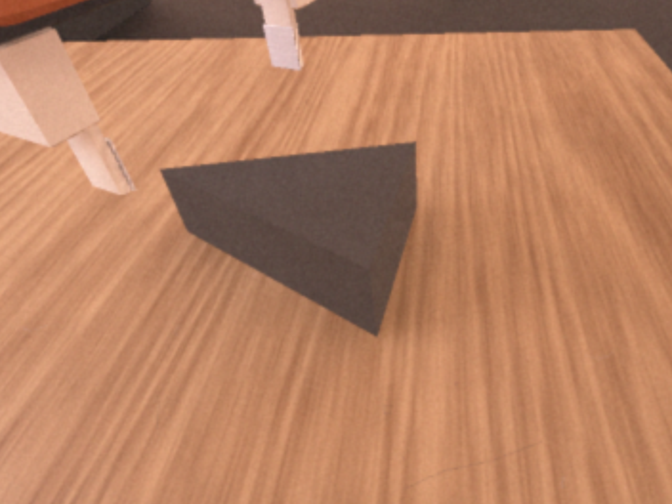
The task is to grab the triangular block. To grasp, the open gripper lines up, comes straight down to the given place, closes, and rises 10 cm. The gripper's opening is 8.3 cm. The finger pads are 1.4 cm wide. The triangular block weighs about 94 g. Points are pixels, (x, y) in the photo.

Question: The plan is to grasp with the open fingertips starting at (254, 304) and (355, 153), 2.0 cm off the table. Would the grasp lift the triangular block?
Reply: Yes
